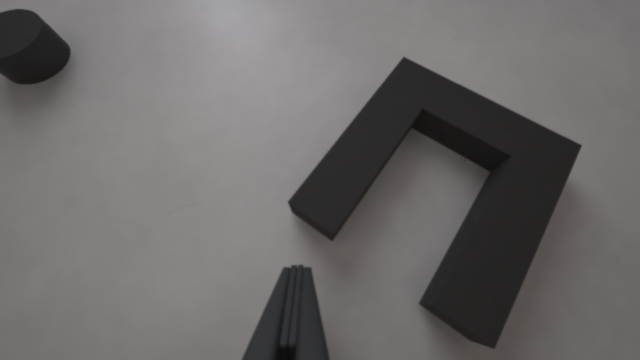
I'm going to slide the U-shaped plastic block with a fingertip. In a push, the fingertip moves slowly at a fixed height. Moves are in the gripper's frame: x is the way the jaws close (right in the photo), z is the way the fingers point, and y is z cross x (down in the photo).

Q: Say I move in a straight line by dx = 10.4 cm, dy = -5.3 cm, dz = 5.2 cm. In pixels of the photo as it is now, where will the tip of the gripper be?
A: (515, 116)

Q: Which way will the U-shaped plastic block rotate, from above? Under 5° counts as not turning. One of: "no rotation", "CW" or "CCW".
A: no rotation
